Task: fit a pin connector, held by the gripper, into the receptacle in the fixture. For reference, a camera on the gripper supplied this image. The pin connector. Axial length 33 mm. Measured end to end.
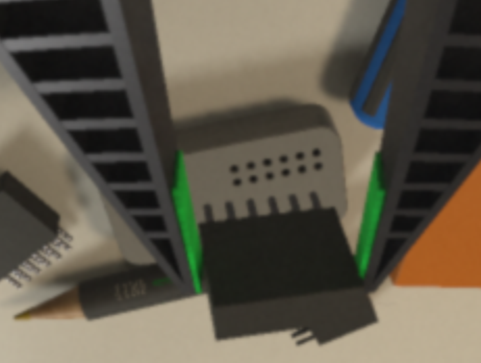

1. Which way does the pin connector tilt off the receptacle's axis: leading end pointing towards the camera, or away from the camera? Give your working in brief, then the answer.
If it were straight, the pin connector would be seen about 38° from end-on
It's seen about 43° from end-on
Its tail end leans 43 - 38 = 5° away from the camera, so its leading end points towards the camera
Answer: Towards

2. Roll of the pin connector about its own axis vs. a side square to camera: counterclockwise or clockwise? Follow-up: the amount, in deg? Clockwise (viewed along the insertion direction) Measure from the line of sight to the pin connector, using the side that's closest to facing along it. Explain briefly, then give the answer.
Across its leading end, its midline runs from (207, 214) to (312, 202)
Square to the camera, that would run from (209, 222) to (312, 194)
So it's rolled about 12° clockwise
Answer: Clockwise, 12°

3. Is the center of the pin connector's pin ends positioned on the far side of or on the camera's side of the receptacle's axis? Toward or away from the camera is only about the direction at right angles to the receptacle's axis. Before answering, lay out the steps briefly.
Leading end at (260, 208), receptacle at (276, 167)
Gap along the axis ≈ 45.2 mm
Pushed straight in, it lands at (240, 113)
Its miss has a component of 61.0 px towards the camera
Scale that way ≈ 2.82 px/mm
Offset = 61.0 / 2.82 = 21.6 mm
Answer: Camera's side

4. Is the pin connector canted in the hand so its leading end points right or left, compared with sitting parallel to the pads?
Left

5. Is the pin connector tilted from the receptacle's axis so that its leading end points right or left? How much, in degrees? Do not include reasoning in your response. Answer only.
Left, 2°

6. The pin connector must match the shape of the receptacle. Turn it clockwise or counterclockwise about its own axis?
Counterclockwise

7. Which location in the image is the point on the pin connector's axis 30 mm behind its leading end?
(286, 302)

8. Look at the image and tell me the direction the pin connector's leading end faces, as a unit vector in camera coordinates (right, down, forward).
[-0.21, -0.72, 0.66]

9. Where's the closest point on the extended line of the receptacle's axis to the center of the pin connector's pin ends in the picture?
(302, 266)
